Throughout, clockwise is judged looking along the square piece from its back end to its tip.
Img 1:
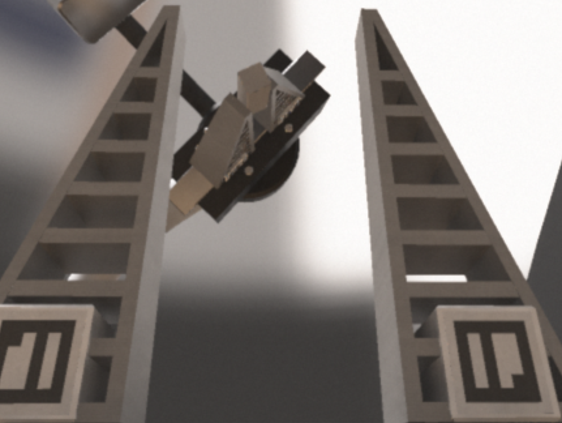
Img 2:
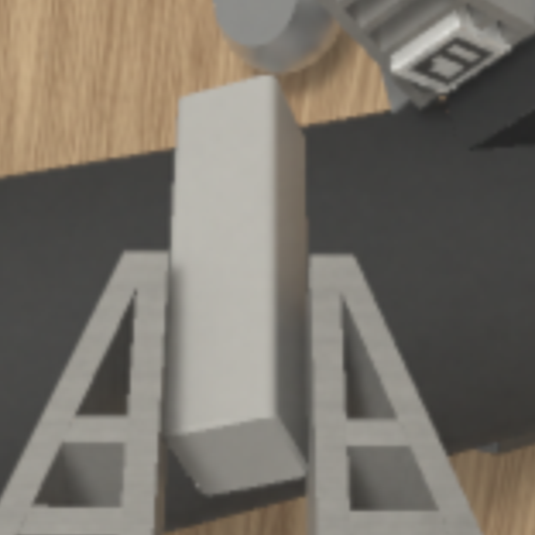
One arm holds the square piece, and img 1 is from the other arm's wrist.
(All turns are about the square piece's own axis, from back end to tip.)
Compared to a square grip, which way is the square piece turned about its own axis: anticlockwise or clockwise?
Anticlockwise
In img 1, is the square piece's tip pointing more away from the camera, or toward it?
Toward
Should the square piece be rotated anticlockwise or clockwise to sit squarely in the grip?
Clockwise
